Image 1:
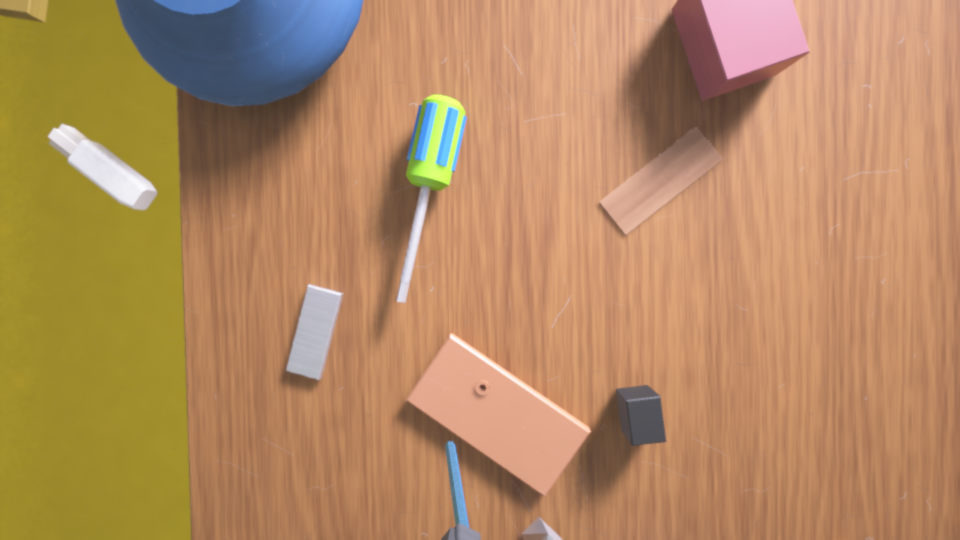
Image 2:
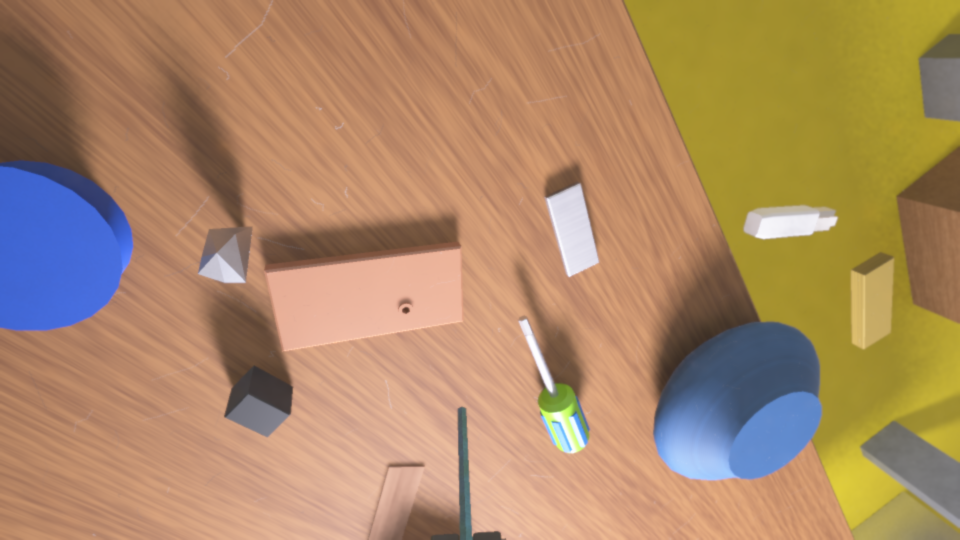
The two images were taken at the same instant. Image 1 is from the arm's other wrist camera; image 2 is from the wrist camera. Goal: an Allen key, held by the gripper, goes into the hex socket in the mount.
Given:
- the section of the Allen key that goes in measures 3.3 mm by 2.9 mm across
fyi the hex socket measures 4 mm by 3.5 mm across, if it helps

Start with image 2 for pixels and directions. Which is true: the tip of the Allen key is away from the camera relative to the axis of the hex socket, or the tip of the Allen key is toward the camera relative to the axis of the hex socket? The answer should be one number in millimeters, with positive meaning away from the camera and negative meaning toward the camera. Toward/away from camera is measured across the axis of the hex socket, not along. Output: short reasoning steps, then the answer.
Image 2: tip at (461, 409), hex socket at (405, 310)
Image 1: tip at (449, 445), hex socket at (482, 388)
Let g be the gap along the axis, d the offset away from image 2's camera, and s the offset to the right in image 2
s ≈ 7.0 mm
In image 2 it looks 35.6 mm out along the axis: 0.51 g + 0.86 d - 0.03 s = 35.6
In image 1 it looks 19.7 mm out along the axis: 0.27 g - 0.95 d - 0.19 s = 19.7
Solving: g = 72.7 mm, d = -1.5 mm
Final answer: -1.5
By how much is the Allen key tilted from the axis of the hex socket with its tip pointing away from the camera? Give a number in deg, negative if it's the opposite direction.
3
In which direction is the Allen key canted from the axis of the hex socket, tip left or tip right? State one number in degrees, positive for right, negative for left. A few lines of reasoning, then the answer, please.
Tip at (461, 409)
30 mm back along its center line: (464, 489)
If it were straight, that would be at (491, 485)
The difference has a component of 27.0 px left
At about 3.89 px/mm, that's 27.0 / 3.89 = 6.9 mm
Its back end leans asin(6.9 / 30) = 13° that way, so its tip points right
Final answer: 13
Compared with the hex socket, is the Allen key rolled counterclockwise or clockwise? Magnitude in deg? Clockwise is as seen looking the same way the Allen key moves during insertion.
Unclear from this view: probably between 23° clockwise and 12° counterclockwise. I'd look again from closer, or from another side.
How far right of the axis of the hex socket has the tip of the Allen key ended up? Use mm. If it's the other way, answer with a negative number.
7.0
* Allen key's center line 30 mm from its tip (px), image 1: (459, 505)
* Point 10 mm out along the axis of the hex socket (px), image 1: (481, 393)
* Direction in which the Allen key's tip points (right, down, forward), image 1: [-0.14, -0.16, 0.98]
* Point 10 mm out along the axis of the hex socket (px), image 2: (409, 321)
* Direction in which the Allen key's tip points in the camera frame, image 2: [-0.06, -0.42, 0.90]
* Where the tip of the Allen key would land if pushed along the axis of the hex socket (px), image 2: (419, 302)
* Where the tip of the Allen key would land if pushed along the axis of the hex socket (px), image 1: (467, 385)
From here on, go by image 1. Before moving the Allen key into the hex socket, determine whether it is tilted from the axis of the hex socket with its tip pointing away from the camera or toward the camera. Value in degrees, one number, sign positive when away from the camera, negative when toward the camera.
-5
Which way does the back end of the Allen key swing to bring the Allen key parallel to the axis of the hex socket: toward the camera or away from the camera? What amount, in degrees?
Toward, 5°
